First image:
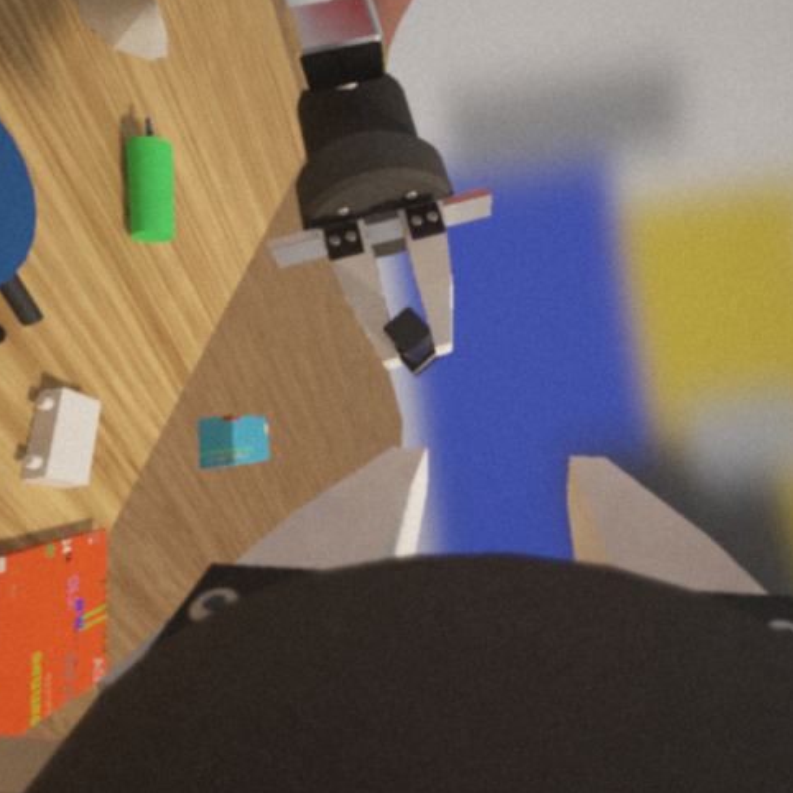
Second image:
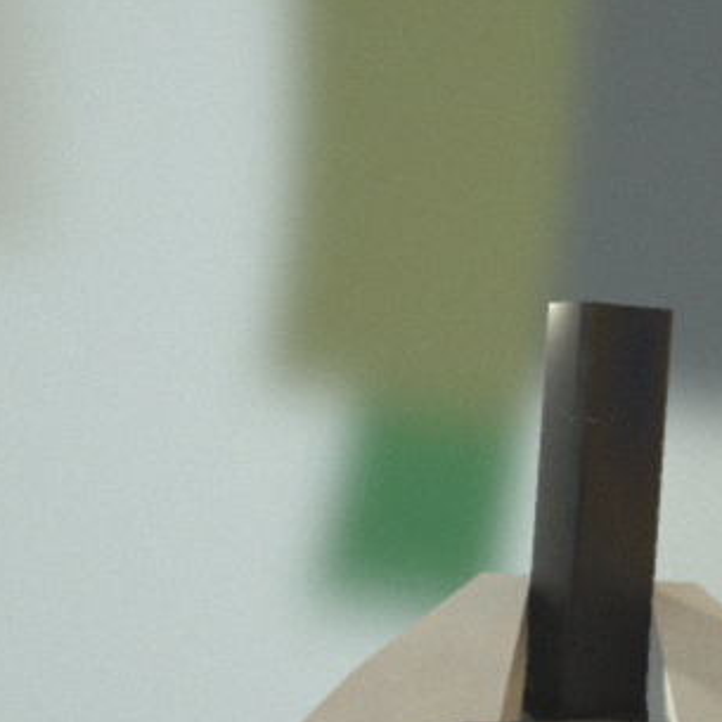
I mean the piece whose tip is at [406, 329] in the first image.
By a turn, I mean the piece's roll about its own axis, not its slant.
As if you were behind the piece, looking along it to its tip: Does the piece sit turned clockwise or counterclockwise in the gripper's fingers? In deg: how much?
26 degrees clockwise
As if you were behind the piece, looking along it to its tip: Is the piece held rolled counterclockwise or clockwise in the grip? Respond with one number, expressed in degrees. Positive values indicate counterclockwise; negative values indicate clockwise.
-26
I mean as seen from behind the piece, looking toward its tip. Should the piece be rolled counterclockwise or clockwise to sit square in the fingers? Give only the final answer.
counterclockwise
